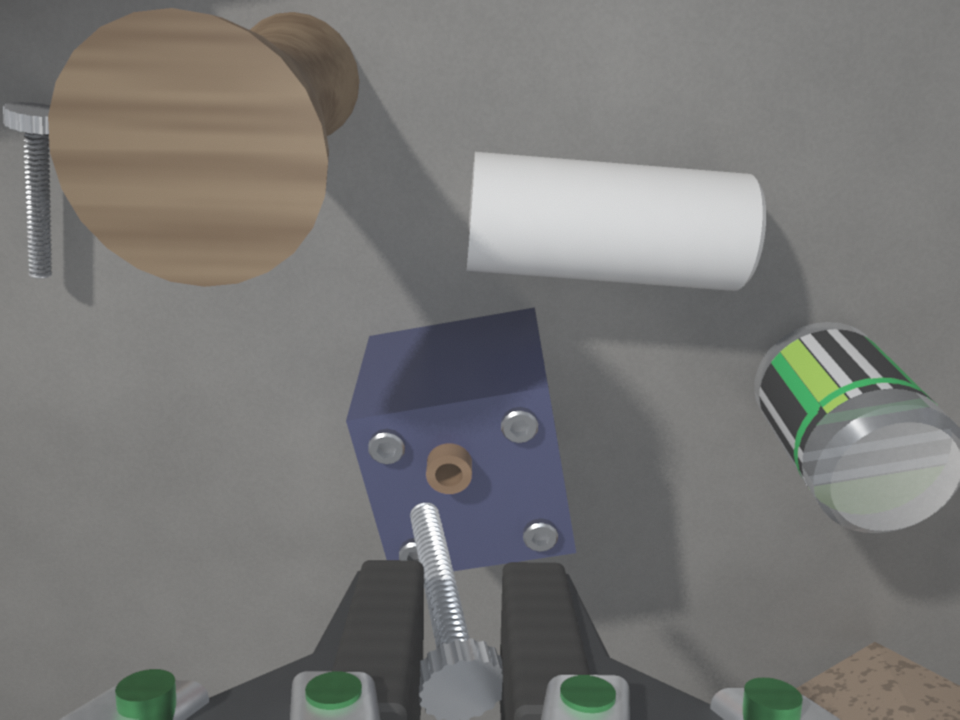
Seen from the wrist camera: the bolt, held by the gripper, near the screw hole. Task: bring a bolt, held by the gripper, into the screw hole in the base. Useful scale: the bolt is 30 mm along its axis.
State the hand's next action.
Swing the bolt's rear end 11° to the left and 3° nearer to the camera, pivoting on its leading end. Shift the bolt 3.2 mm to the right and 5.9 mm further from the camera. Then slide it straight in.
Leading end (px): (424, 513)
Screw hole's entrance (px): (448, 475)
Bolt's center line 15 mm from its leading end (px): (441, 591)
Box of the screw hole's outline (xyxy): [435, 463, 462, 486]
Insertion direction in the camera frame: [0.00, -0.44, 0.90]
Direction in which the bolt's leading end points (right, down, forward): [-0.20, -0.49, 0.85]
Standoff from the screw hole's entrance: 18.6 mm
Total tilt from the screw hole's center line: 12°
